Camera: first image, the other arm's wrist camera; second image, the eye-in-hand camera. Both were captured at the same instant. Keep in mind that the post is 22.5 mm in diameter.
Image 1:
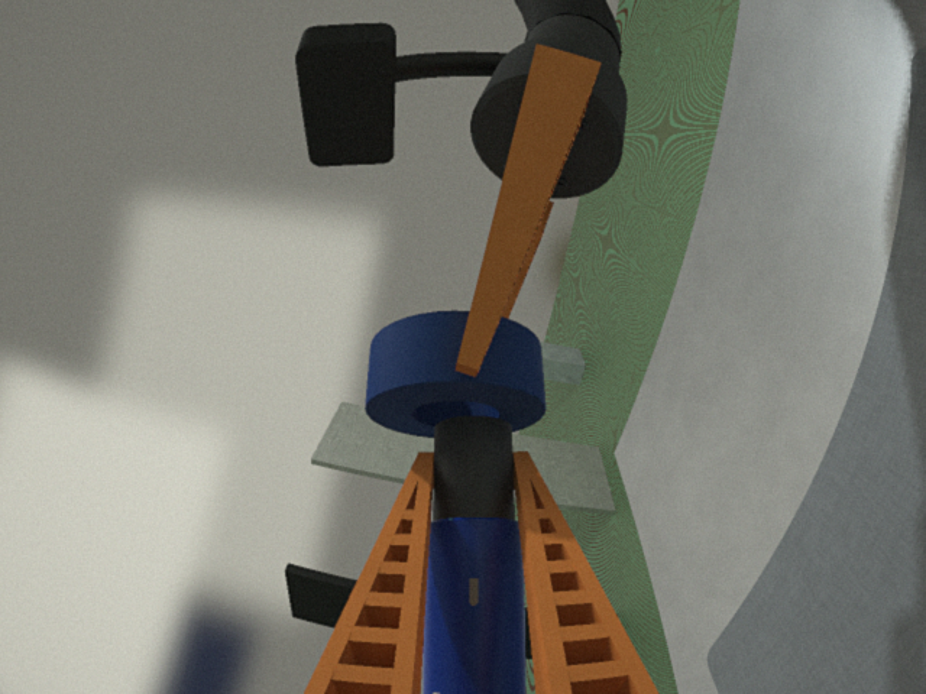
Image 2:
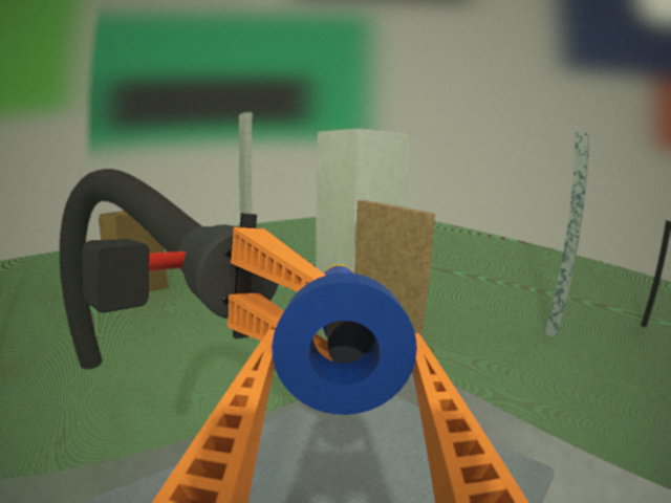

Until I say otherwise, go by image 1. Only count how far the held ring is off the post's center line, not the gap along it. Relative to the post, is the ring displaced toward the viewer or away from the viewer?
Toward the viewer
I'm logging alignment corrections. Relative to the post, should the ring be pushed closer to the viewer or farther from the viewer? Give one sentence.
It should be pushed farther from the viewer.
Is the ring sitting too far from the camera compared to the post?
No
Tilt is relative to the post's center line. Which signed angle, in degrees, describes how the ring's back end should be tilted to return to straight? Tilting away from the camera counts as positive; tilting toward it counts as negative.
+3.2°
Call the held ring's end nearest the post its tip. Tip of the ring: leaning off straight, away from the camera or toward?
Away
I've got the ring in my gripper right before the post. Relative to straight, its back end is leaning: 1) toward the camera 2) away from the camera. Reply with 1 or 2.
1
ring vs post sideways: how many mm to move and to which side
5.1 mm, right
